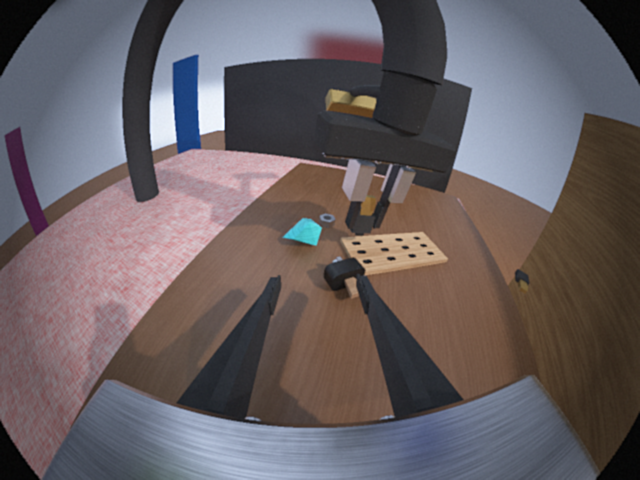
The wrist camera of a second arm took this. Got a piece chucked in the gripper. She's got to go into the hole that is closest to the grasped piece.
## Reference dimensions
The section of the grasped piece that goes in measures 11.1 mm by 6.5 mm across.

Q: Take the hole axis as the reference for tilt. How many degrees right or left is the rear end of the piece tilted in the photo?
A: 2.4° right.
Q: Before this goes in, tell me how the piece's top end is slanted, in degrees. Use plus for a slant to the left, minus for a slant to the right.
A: -2.4°
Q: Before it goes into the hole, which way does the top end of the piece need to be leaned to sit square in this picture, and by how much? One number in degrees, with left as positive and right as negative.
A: 2.4°
